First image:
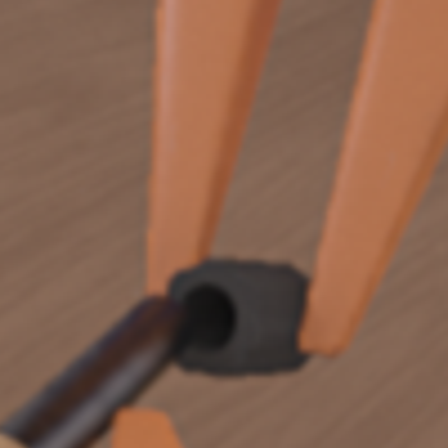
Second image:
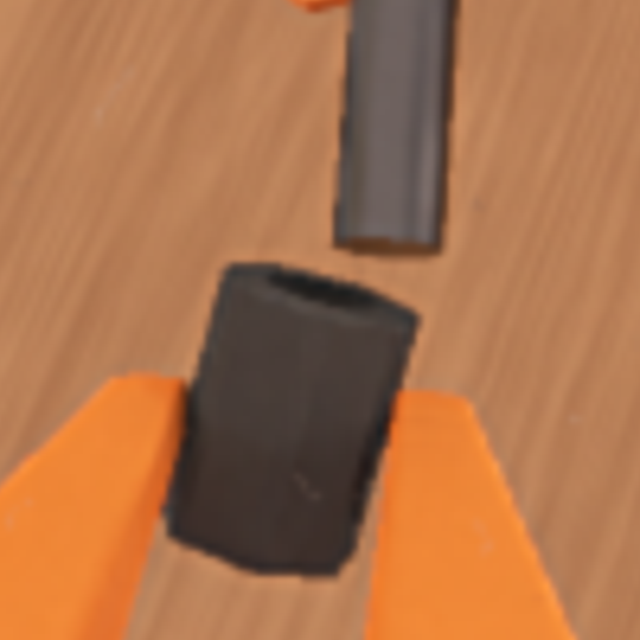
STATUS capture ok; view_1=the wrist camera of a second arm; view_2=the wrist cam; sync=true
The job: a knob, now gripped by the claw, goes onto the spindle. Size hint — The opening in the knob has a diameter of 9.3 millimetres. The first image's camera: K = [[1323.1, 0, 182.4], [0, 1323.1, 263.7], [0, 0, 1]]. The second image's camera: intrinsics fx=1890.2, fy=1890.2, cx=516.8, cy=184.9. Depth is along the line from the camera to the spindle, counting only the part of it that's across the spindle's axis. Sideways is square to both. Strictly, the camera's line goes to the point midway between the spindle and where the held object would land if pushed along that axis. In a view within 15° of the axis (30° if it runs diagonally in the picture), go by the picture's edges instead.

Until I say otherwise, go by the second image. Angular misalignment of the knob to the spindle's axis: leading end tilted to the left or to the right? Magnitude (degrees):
right, 11°

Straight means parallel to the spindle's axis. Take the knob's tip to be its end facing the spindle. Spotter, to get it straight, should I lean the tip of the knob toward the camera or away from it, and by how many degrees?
Away from the camera, 20°

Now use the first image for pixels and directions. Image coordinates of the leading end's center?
x=206, y=318

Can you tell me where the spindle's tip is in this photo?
x=161, y=326

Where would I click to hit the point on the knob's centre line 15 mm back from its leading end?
x=261, y=318

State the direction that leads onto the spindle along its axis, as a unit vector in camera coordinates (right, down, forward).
[-0.38, 0.34, -0.86]

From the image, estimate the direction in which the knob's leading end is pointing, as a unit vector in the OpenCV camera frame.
[-0.53, -0.04, -0.85]

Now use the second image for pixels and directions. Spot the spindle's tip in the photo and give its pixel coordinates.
x=387, y=248

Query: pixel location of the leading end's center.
x=323, y=292

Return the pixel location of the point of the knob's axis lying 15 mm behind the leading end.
x=274, y=472

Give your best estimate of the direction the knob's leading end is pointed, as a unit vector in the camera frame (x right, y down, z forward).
[0.27, -0.95, -0.12]

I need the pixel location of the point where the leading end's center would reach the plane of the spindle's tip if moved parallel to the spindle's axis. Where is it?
x=327, y=243

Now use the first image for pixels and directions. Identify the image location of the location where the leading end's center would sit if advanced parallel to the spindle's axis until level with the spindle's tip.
x=196, y=329

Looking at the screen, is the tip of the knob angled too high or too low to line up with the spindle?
Too high

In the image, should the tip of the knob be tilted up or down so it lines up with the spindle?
down
